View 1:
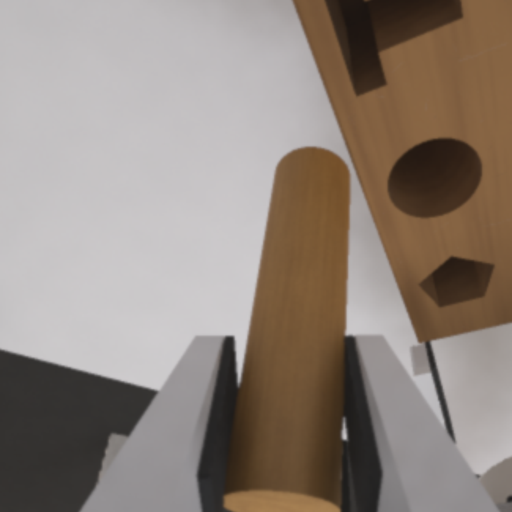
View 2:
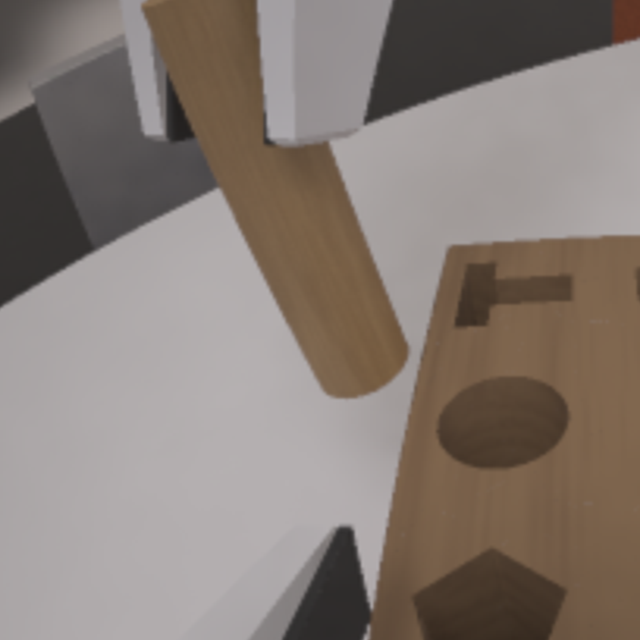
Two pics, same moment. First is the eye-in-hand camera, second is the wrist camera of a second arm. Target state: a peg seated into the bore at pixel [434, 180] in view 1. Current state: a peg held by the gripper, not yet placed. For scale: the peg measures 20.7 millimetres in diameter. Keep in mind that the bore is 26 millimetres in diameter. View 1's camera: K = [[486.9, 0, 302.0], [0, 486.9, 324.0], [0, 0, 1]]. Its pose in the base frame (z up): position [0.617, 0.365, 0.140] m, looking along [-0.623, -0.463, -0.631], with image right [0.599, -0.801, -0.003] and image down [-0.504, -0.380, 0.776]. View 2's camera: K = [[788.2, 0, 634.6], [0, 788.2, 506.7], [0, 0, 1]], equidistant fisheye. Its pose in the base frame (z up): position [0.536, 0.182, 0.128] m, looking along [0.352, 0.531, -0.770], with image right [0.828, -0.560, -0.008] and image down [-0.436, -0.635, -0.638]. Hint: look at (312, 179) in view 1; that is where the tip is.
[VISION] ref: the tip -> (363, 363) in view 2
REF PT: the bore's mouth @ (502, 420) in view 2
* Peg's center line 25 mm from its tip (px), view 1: (305, 247)
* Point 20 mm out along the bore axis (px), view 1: (447, 227)
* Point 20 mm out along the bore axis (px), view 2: (488, 339)
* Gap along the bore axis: 0.4 cm
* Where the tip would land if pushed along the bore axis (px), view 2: (367, 377)
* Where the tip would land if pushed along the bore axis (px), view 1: (312, 171)
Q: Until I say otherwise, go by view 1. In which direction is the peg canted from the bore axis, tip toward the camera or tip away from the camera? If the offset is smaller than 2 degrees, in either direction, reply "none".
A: Toward
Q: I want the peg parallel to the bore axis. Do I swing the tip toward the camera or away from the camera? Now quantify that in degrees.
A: Away, 3.8 degrees
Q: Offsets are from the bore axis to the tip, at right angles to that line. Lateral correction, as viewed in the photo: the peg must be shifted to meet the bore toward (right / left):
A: Right
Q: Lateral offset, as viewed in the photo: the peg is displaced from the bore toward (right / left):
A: Left
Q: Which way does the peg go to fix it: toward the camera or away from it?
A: Away from the camera, 11 mm.
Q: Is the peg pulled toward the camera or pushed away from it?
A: pulled
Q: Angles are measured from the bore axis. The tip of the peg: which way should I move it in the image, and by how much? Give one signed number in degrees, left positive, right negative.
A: 5.3°
